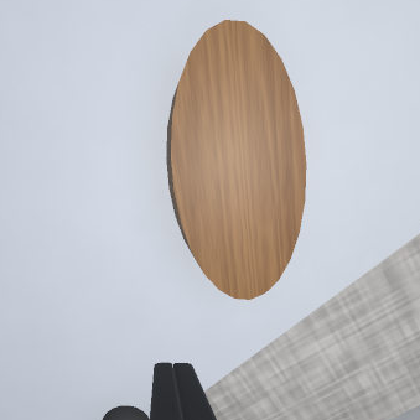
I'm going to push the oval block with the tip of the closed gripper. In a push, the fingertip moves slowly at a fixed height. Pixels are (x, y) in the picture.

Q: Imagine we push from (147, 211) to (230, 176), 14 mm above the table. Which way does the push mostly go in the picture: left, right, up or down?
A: right

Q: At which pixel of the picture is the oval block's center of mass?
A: (230, 177)

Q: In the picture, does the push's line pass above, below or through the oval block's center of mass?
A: Through it

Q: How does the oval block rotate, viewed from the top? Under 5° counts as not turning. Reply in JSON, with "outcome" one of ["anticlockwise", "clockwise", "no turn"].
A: {"outcome": "no turn"}
